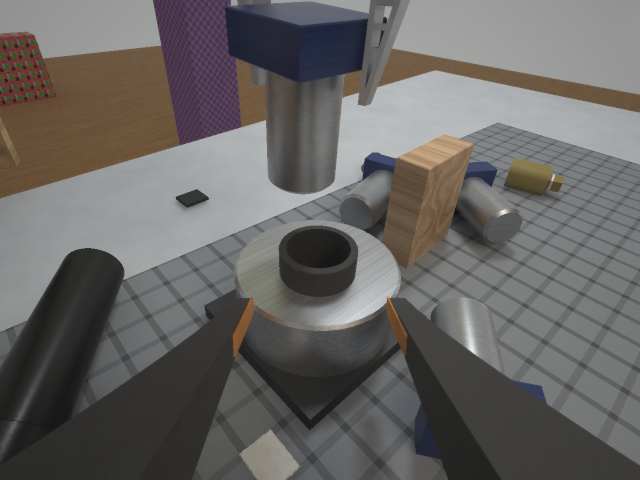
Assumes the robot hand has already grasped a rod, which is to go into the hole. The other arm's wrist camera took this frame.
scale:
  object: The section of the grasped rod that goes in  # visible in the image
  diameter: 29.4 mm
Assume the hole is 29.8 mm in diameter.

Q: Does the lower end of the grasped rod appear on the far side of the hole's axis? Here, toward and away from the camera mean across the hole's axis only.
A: yes
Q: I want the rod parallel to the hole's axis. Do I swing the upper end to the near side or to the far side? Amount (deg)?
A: far side, 2°
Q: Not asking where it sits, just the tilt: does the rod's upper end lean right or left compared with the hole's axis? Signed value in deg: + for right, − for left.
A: 1
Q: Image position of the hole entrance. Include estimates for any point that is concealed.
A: (318, 247)
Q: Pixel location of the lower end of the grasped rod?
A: (301, 179)
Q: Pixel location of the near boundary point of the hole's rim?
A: (318, 268)
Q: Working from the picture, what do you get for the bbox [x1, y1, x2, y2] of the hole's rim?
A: [286, 228, 350, 268]
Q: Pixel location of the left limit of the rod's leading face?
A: (272, 177)
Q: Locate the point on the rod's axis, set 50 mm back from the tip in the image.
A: (305, 56)
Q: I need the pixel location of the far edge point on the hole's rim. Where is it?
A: (318, 228)
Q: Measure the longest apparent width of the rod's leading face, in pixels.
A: 57 px
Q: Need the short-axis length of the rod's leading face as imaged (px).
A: 29 px
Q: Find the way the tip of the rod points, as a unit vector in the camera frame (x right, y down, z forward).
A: [-0.06, 0.78, 0.62]
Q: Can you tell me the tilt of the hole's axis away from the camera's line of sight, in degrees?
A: 53°
